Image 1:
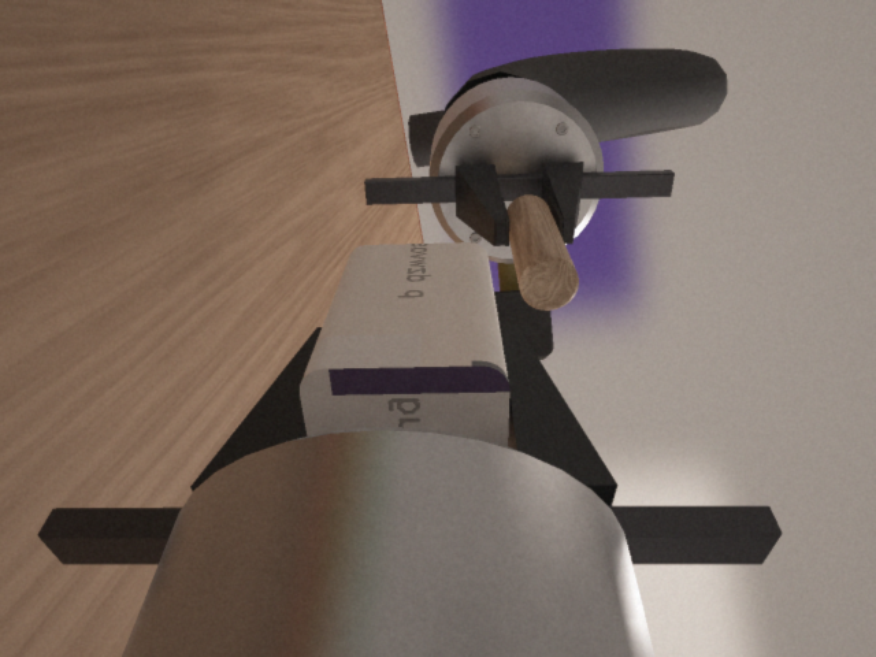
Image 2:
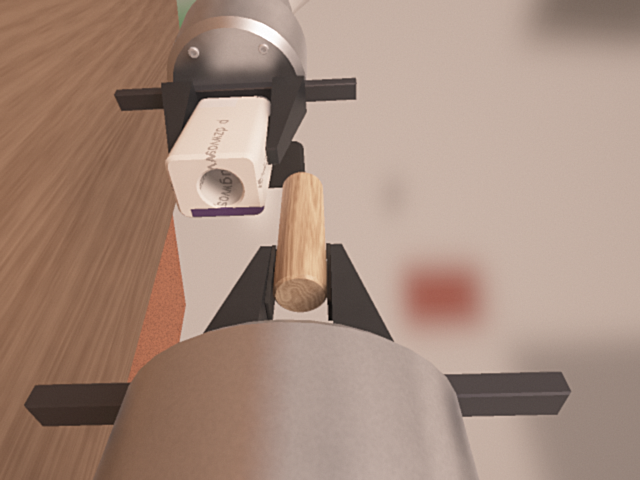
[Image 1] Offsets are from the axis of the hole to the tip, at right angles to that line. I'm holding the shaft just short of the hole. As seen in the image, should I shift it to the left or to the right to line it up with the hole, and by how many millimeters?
To the left, 33.1 mm
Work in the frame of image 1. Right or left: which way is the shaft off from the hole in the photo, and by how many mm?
Right, 33.1 mm
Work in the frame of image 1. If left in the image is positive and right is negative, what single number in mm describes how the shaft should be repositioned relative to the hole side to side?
+33.1 mm
